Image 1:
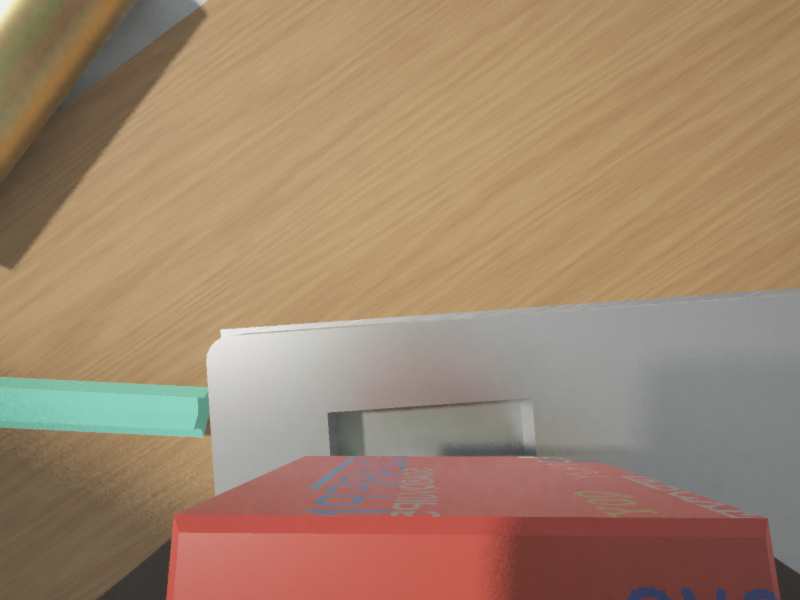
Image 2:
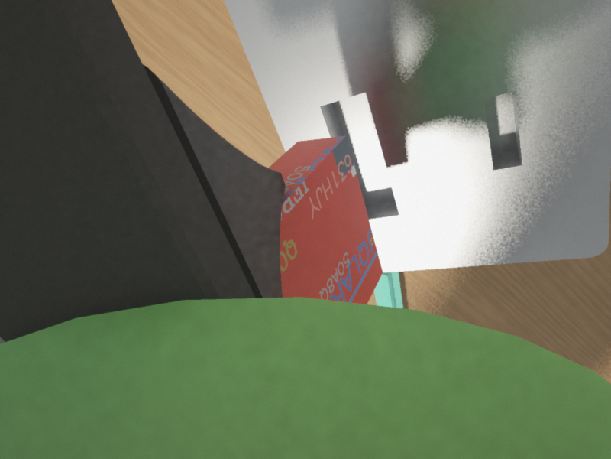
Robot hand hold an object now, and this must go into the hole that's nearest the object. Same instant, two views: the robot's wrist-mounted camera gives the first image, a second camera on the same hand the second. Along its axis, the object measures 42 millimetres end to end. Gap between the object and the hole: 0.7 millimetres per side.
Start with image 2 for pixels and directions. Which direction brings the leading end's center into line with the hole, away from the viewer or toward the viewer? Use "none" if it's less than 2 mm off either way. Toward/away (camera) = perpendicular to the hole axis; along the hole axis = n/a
none
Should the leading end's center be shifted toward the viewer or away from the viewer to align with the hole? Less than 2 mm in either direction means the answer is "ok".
ok
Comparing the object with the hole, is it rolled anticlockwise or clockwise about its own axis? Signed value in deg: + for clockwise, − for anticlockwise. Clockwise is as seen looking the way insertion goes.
4
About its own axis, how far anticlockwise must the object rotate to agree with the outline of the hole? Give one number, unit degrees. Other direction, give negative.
4
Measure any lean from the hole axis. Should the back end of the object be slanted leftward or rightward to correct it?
It should be slanted rightward.
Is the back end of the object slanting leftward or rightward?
It slants leftward.
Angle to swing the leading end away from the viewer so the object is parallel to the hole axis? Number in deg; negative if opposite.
8
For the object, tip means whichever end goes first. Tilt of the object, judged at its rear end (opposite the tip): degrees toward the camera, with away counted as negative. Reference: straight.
-8°
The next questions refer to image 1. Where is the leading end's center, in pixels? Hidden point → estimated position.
(442, 503)
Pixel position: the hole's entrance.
(432, 440)
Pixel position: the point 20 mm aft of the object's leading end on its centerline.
(449, 539)
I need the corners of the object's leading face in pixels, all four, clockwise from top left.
(312, 462), (574, 462), (581, 546), (309, 544)
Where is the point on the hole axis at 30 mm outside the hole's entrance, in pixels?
(444, 495)
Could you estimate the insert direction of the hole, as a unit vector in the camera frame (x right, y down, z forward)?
[0.01, 0.02, 1.00]
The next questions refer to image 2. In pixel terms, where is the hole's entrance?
(361, 163)
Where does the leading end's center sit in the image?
(344, 209)
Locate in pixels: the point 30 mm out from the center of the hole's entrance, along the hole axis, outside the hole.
(339, 209)
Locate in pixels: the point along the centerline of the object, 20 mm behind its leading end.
(311, 256)
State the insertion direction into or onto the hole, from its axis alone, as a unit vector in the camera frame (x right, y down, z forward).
[0.32, -0.56, 0.77]
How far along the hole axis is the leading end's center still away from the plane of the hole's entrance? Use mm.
29.6 mm
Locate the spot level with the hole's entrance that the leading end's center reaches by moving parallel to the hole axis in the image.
(365, 163)
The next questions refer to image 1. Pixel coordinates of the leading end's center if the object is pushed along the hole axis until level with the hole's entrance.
(431, 447)
